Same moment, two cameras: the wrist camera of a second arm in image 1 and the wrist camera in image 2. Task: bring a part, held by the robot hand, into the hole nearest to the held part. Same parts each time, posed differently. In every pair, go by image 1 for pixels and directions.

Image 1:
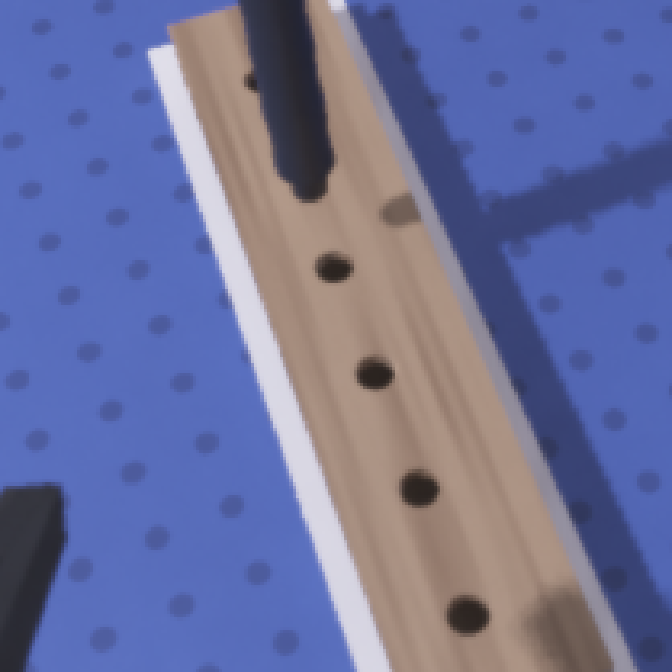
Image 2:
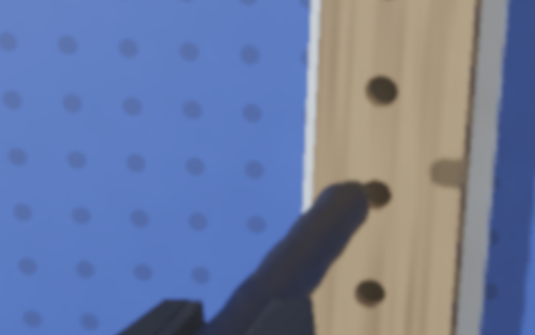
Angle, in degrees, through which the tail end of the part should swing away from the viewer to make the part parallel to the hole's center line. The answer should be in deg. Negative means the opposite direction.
0
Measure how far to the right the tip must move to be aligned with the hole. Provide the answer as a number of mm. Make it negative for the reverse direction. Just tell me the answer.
1.5
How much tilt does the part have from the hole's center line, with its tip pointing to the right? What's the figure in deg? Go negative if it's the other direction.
0
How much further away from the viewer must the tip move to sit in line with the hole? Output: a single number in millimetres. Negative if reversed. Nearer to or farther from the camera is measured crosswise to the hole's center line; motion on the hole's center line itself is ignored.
-5.6
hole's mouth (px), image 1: [334, 266]

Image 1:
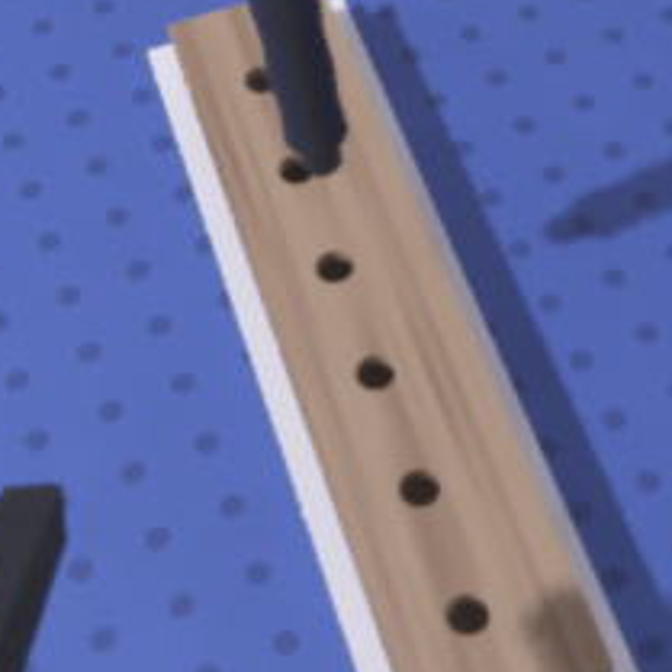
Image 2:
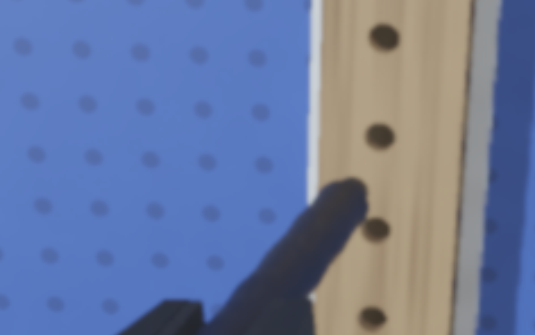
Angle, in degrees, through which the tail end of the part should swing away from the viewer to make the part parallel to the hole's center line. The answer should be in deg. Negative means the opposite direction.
-3
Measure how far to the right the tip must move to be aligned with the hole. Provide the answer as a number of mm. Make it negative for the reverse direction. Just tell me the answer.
-1.2
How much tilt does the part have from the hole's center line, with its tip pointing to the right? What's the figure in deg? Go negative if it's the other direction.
2
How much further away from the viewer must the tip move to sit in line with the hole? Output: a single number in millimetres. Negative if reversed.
-0.5
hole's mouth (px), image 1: [334, 266]

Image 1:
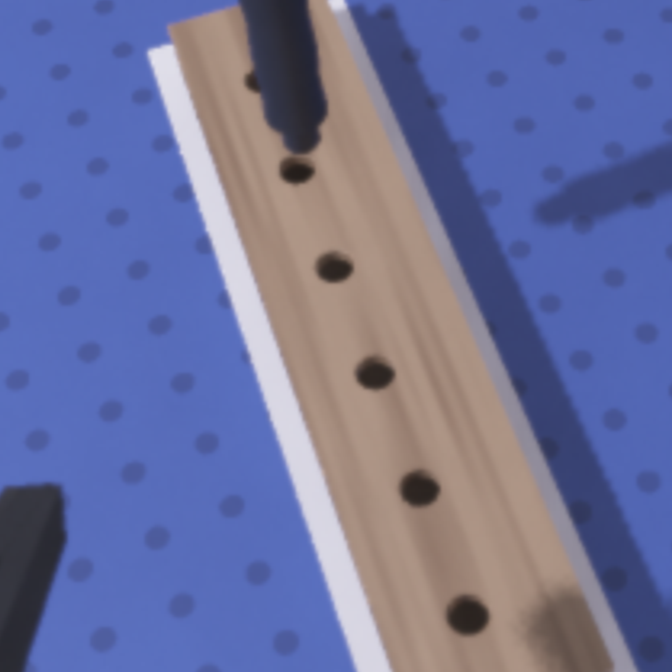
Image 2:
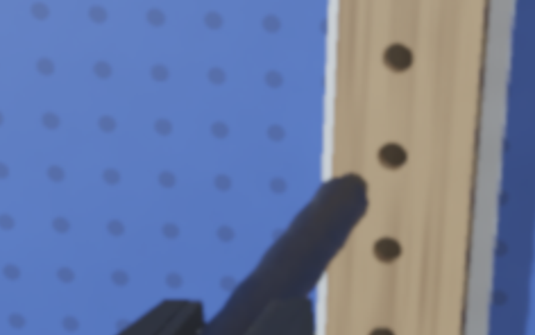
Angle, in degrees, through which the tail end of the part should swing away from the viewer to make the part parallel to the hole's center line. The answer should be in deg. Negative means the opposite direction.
0
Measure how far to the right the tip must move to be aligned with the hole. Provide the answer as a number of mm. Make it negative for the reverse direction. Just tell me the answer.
1.3
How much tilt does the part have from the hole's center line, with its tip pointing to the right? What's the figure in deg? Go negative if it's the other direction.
0
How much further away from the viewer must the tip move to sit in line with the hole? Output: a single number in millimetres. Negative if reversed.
-4.4
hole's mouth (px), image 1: [334, 266]

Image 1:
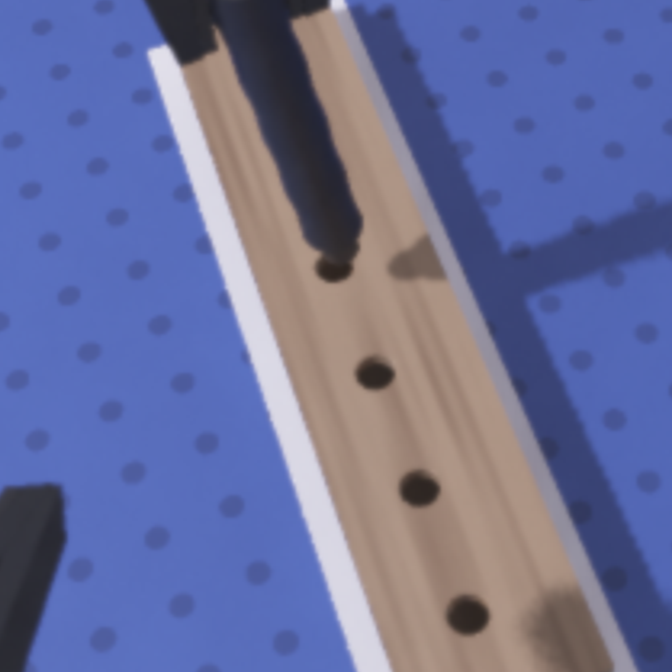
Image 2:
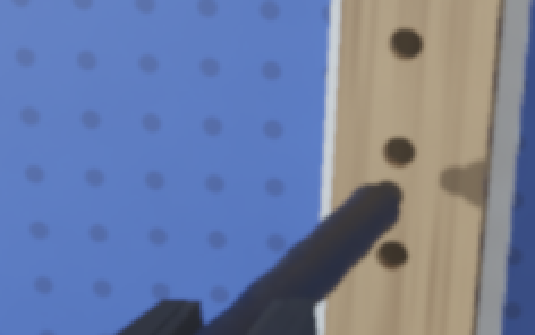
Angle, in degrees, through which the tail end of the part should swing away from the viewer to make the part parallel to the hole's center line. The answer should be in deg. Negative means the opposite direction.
2
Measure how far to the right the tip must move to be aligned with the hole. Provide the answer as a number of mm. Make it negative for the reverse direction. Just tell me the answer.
-1.6
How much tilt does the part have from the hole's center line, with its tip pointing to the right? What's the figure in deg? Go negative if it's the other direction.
6
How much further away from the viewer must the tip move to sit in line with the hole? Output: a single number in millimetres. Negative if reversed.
4.5
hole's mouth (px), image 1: [334, 266]
